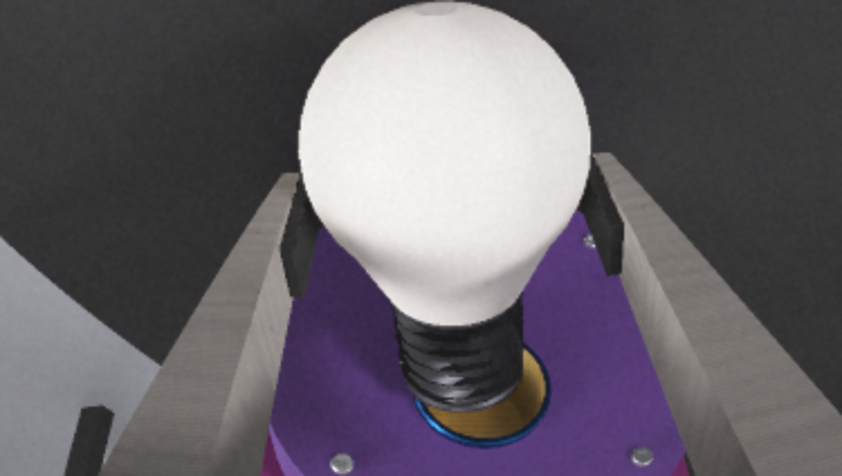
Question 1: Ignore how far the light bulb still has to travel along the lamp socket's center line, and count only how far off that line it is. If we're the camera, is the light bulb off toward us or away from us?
toward us
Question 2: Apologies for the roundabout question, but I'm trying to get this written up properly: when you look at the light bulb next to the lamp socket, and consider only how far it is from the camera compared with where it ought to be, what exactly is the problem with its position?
It's too close to the camera
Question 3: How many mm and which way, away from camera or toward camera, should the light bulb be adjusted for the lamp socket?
1 mm away from the camera.
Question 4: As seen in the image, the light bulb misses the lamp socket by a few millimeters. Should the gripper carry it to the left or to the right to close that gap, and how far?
To the right, 5 mm
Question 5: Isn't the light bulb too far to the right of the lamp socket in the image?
No
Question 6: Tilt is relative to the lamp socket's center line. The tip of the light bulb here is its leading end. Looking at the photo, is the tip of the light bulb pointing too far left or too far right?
It's pointing too far right.
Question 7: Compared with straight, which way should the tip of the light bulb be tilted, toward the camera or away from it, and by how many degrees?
Away from the camera, 12.8°
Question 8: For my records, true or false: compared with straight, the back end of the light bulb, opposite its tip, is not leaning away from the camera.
False
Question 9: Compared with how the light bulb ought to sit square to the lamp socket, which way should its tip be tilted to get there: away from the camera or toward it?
Away from the camera
